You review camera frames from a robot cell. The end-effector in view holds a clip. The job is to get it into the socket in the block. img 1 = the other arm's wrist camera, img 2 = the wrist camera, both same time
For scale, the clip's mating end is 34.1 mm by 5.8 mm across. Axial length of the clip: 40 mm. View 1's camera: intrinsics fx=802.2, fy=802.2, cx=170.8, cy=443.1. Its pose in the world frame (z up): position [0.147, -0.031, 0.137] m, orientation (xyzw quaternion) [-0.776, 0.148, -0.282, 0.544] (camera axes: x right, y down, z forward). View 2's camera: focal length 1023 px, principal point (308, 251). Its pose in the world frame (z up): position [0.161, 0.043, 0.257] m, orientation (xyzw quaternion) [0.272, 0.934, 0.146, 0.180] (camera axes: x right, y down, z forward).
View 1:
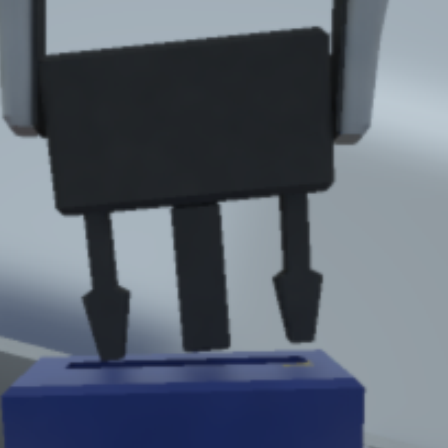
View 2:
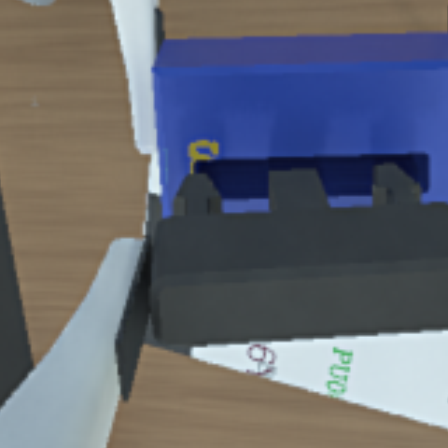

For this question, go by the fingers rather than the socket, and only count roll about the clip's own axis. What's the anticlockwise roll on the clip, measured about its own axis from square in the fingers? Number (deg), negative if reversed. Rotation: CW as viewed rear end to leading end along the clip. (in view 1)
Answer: 0

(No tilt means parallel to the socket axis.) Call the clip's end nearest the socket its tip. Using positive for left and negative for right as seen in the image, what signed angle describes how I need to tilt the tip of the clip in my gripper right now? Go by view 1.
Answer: 4°

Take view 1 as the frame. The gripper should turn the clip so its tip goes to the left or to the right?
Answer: So the tip goes to the left.

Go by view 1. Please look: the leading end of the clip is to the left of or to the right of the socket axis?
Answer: right

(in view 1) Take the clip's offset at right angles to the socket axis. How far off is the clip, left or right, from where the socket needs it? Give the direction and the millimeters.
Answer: 3 mm right

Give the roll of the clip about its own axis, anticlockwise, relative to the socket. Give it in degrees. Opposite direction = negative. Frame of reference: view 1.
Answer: 0

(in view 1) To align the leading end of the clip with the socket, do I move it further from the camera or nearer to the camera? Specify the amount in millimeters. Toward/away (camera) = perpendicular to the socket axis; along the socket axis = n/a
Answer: nearer, 1 mm

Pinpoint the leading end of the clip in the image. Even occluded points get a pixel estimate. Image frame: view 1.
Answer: (206, 348)

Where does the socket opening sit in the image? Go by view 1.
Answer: (186, 362)

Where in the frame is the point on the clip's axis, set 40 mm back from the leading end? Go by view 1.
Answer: (182, 49)

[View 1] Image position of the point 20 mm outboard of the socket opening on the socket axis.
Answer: (182, 219)

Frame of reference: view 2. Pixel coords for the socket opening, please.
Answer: (312, 177)

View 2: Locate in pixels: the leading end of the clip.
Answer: (292, 188)

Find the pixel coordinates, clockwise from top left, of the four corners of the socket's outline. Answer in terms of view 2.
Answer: (191, 159), (430, 152), (429, 193), (194, 201)

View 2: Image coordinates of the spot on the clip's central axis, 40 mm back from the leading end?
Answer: (327, 304)

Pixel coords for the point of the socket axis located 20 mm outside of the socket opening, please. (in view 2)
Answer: (320, 225)

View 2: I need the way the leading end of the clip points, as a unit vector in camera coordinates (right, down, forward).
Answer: [-0.11, -0.37, 0.92]

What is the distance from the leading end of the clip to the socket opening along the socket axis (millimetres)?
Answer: 2 mm

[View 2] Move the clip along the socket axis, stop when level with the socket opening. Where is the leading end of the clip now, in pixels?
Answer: (291, 184)

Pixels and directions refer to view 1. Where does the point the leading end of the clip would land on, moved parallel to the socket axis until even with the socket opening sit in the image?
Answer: (206, 360)

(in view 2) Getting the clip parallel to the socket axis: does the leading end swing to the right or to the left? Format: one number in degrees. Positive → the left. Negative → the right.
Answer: -4

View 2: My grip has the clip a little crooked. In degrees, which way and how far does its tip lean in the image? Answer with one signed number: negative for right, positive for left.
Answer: 4°
